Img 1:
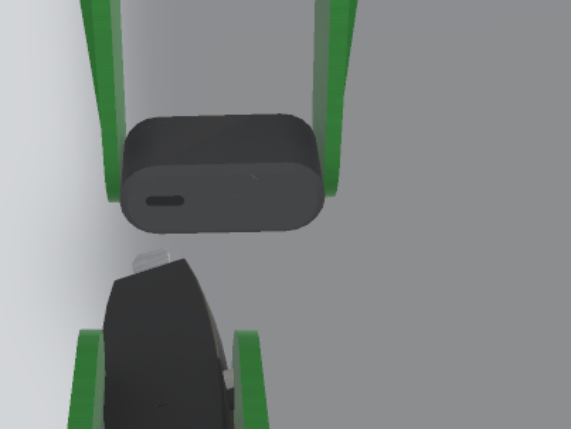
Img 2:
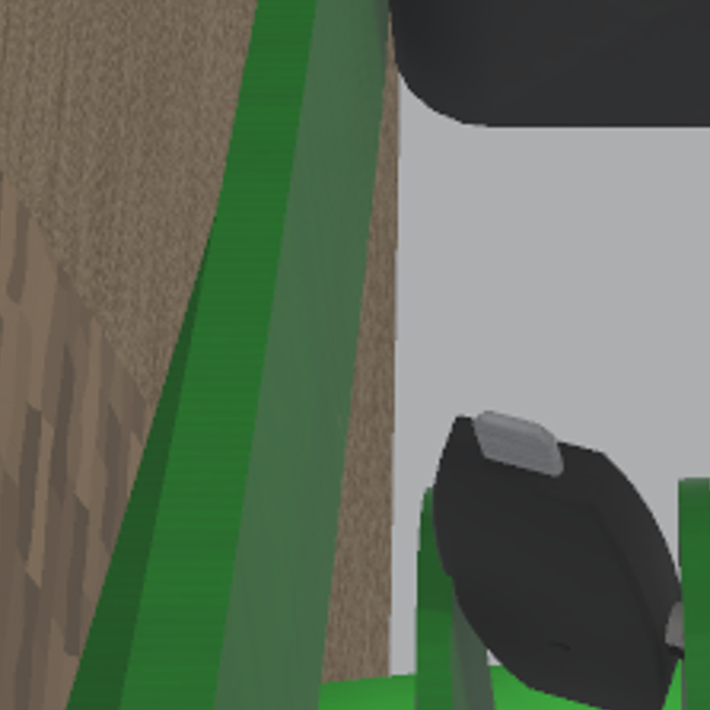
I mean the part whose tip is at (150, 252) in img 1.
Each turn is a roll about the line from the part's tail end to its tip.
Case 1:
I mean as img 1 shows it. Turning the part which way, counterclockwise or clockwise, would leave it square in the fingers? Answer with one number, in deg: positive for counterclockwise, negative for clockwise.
-19
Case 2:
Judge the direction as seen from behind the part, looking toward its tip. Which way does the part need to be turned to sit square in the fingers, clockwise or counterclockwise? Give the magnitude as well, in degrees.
19° clockwise
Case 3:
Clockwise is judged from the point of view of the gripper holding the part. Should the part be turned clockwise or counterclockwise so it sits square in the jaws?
clockwise
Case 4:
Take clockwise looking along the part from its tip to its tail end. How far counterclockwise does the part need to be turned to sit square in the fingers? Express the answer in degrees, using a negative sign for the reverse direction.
19
